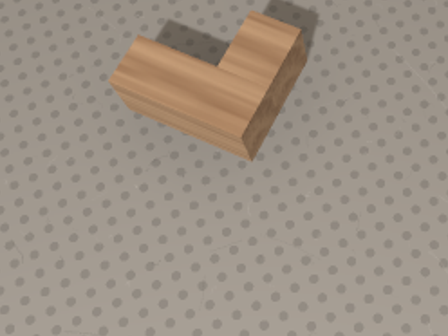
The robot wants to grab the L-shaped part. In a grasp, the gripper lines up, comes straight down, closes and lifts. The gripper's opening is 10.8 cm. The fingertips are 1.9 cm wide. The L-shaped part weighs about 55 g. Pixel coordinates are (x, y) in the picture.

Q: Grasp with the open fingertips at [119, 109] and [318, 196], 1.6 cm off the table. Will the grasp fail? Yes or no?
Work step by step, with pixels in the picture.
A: Way in: a finger hits the L-shaped part at [118, 79].
Answer: Yes
